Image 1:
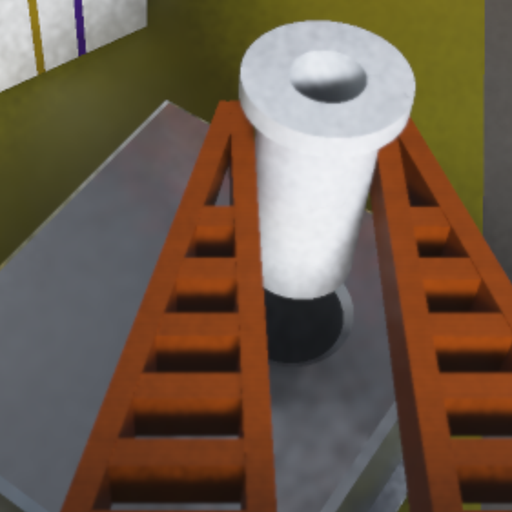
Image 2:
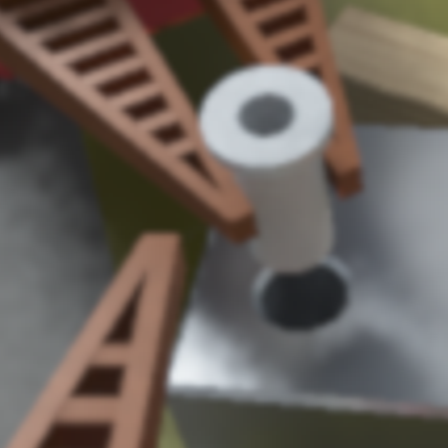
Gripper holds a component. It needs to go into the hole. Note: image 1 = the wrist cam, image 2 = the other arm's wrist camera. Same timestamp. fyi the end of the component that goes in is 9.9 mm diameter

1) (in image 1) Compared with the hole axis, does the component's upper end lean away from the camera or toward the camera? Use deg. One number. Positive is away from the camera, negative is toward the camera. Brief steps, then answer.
If it were straight, the component would be seen about 35° from end-on
It's seen about 39° from end-on
Its upper end leans 39 - 35 = 4° away from the camera, so its tip points toward the camera
=> 4
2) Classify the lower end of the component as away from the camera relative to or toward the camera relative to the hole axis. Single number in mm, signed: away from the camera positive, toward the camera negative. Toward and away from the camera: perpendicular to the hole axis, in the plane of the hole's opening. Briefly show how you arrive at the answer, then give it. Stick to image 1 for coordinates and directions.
Image 1: tip at [297, 254], hole at [288, 308]
Image 2: tip at [291, 238], hole at [303, 291]
Let g be the gap along the axis, d the offset away from image 1's camera, and s the offset to the right in image 1
s ≈ 0.1 mm
In image 1 it looks 4.9 mm out along the axis: 0.53 g + 0.85 d = 4.9
In image 2 it looks 6.4 mm out along the axis: 0.62 g - 0.78 d - 0.08 s = 6.4
Solving: g = 9.9 mm, d = -0.4 mm
=> -0.4
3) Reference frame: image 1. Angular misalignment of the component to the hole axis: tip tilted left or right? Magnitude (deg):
left, 1 deg
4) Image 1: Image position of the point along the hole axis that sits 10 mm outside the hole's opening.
[296, 250]
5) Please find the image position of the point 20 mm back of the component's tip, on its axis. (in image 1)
[324, 94]
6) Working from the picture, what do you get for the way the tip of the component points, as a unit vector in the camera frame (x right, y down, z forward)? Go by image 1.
[-0.03, 0.69, 0.73]
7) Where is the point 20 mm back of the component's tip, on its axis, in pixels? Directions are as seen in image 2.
[268, 126]
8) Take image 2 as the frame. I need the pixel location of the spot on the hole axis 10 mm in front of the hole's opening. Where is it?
[293, 239]
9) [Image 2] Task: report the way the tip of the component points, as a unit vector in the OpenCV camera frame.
[0.02, 0.53, 0.84]
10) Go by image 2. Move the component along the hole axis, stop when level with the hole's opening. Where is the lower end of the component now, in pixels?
[301, 289]
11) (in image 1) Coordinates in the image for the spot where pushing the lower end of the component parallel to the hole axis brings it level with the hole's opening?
[288, 312]
